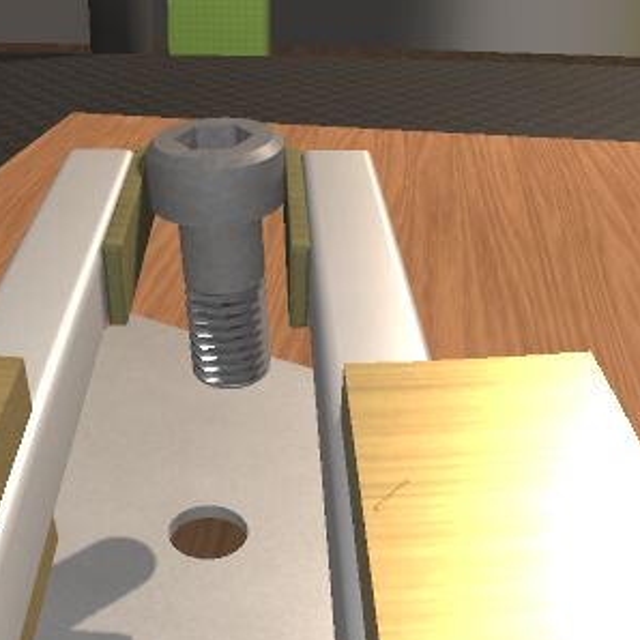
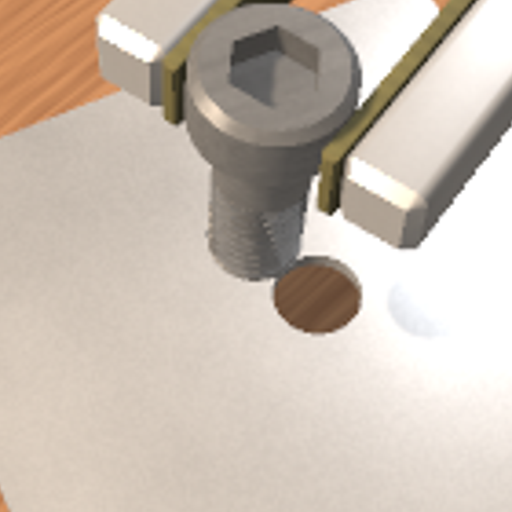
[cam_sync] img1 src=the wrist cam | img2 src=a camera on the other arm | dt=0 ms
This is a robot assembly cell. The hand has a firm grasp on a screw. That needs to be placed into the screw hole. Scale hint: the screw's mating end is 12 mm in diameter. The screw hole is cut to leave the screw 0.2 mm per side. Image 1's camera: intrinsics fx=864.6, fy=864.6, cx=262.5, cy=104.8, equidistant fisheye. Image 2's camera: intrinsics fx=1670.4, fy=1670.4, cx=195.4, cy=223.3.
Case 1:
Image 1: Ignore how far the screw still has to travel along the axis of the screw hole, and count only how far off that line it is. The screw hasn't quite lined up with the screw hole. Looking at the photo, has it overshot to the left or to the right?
It has overshot to the right.

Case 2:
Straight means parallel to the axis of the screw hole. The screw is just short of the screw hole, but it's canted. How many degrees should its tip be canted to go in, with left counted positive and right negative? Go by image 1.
+3°

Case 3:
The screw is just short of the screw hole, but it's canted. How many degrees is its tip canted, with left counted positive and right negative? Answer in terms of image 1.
-3°

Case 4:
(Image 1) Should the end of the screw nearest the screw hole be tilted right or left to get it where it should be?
left

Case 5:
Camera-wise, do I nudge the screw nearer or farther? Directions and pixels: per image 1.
nearer

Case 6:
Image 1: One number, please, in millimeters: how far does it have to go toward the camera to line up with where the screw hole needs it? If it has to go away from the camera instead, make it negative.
+9.9 mm

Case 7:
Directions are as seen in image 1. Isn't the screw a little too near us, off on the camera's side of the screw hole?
No
